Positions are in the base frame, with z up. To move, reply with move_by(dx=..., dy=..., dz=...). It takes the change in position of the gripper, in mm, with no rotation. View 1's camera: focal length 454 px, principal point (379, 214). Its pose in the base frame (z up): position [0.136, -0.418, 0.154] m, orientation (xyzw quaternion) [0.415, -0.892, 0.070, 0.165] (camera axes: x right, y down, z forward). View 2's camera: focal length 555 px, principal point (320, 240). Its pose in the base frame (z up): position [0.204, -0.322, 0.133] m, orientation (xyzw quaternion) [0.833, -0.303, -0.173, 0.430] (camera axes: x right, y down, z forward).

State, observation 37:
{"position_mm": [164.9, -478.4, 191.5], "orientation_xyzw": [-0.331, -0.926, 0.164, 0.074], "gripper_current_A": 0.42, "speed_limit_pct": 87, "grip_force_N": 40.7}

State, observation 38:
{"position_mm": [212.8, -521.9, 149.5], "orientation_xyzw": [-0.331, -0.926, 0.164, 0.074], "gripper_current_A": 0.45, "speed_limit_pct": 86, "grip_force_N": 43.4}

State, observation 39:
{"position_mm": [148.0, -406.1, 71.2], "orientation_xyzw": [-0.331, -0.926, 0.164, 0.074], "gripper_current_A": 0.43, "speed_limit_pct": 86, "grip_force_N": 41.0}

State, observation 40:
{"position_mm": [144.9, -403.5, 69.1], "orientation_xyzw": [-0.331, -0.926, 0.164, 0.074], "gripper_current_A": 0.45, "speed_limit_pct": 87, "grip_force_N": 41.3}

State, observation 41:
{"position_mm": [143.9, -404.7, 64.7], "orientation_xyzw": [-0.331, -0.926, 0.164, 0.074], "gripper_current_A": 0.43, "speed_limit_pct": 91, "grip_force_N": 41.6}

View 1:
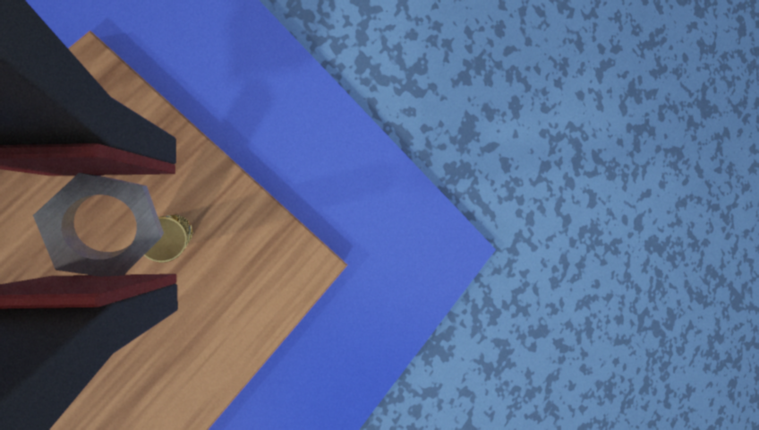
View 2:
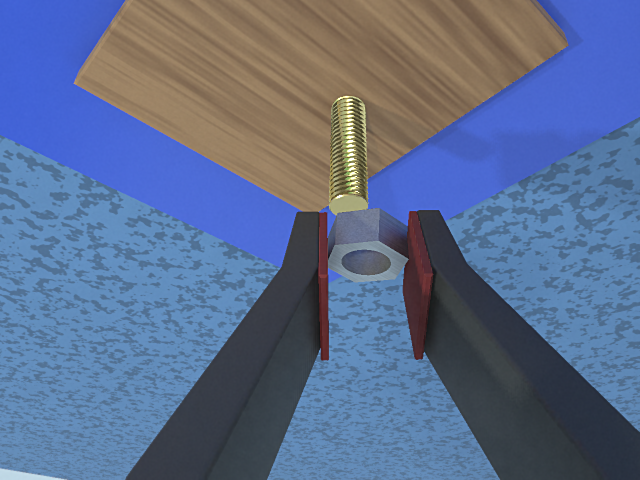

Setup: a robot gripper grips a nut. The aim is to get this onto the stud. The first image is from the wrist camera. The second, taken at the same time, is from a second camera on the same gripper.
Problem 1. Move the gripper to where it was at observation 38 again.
move_by(dx=68.9, dy=-117.2, dz=84.8)
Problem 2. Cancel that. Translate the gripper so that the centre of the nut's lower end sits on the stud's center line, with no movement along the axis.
move_by(dx=-8.0, dy=-3.3, dz=0.0)
